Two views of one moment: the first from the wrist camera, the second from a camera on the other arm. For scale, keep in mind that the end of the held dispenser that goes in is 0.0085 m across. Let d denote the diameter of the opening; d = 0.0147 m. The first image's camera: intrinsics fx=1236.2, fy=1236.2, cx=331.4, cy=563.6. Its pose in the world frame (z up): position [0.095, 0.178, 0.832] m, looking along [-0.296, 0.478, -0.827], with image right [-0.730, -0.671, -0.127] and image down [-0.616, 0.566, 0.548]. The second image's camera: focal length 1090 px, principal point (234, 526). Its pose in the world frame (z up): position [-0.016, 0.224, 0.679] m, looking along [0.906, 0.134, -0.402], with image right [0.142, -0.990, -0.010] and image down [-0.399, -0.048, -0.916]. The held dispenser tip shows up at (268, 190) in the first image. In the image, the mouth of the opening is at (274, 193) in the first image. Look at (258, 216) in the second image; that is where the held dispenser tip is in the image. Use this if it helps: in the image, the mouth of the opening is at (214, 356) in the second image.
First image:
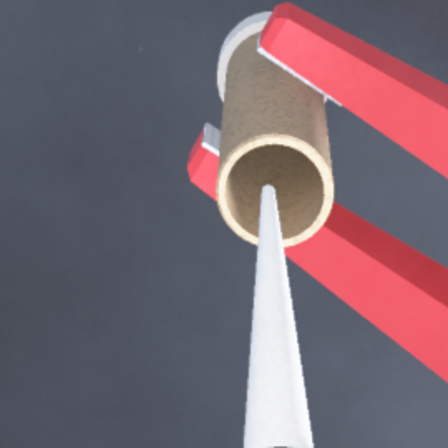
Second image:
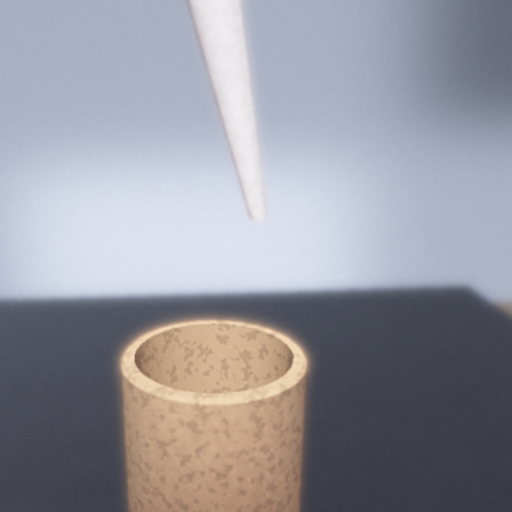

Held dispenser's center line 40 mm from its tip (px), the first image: (276, 405)
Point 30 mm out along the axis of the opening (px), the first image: (275, 285)
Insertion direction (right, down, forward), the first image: [-0.04, -0.62, 0.78]
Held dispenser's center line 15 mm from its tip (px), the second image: (223, 46)
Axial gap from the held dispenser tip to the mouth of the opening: 11.9 mm
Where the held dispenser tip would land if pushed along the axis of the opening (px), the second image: (255, 340)
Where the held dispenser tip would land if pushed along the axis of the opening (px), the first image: (268, 158)
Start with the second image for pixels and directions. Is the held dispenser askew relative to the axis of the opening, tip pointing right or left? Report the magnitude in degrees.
Right, 12°
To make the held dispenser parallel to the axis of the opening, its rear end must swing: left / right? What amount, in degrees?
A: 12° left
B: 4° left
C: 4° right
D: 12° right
D
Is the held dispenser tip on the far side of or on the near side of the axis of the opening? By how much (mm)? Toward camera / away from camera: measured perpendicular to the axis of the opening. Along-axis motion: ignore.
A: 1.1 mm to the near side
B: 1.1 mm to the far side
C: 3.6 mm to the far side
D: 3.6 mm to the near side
C
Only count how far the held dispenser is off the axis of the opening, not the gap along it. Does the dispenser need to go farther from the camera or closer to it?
Closer to the camera, by 3.6 mm.
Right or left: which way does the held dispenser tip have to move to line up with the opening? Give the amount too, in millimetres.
Left, 3.9 mm
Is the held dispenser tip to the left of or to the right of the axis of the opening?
Right
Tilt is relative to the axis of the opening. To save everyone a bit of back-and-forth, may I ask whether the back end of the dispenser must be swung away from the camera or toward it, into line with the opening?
Away
